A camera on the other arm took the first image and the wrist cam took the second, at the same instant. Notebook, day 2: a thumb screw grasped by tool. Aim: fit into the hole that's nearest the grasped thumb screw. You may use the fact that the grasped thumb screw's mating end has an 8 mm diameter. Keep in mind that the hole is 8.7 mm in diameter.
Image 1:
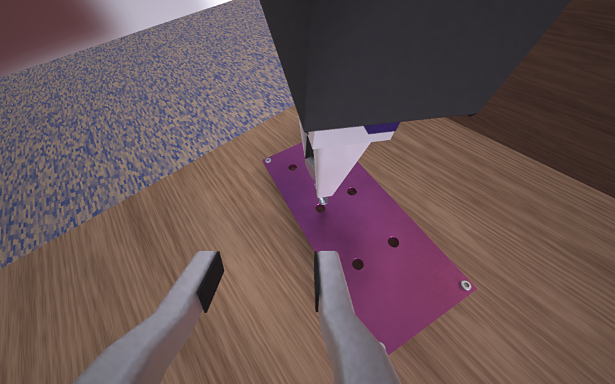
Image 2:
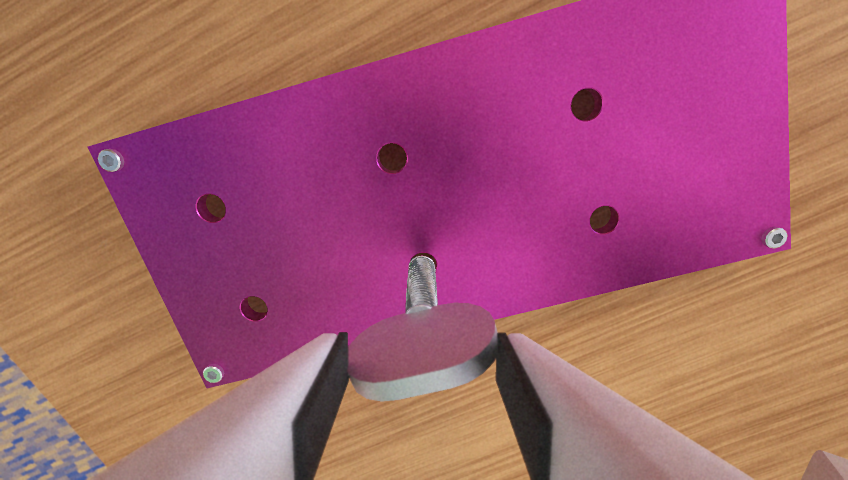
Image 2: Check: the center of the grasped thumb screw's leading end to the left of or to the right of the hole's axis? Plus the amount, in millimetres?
0 mm

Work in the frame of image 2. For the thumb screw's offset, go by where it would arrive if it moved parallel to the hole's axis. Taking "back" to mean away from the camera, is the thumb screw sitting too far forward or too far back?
too far forward

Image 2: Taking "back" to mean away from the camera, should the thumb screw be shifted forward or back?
back

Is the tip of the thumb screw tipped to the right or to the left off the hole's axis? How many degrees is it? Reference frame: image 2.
left, 1°

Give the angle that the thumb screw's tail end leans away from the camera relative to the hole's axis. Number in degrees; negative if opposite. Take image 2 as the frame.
5

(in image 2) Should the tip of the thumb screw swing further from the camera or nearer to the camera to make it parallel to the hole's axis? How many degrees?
further, 5°
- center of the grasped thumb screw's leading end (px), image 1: (323, 201)
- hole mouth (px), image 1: (320, 208)
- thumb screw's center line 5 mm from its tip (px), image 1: (322, 198)
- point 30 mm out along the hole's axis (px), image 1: (319, 189)
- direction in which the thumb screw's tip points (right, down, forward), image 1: [0.17, 0.52, 0.84]
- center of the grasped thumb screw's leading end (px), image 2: (421, 267)
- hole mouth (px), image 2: (423, 266)
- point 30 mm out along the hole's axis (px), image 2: (422, 308)
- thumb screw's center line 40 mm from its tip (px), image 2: (421, 353)
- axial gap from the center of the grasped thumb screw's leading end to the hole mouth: 10 mm
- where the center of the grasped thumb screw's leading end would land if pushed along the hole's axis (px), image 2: (422, 255)
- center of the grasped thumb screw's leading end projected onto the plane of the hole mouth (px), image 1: (323, 206)
